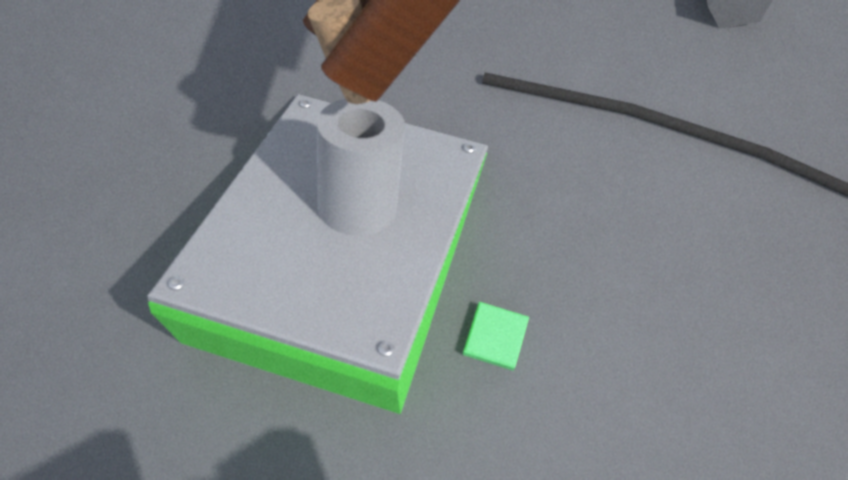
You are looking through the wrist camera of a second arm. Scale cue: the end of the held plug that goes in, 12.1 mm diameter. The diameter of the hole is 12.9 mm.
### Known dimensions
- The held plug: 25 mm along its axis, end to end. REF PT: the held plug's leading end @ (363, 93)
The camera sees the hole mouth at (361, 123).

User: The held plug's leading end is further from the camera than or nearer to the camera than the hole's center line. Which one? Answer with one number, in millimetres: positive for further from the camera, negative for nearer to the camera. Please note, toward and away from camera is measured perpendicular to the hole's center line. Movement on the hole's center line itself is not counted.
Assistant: 0.0

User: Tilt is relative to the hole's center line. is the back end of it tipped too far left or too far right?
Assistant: left

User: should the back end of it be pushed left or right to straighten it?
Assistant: right

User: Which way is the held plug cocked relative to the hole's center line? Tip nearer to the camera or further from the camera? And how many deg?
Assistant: 2 degrees nearer

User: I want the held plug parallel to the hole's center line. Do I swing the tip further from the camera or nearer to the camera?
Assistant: Further

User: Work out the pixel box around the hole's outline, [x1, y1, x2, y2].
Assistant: [337, 109, 384, 138]

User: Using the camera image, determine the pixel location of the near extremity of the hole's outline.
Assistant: (360, 138)

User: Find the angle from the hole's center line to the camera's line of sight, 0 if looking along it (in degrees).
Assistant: 52

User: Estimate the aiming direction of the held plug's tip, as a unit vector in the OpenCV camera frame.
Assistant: [0.22, 0.69, 0.69]

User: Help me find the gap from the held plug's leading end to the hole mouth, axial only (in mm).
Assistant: 10.0

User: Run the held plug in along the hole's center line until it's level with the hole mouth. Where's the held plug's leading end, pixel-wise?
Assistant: (361, 123)

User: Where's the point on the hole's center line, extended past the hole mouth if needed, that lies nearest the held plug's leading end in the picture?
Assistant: (362, 93)
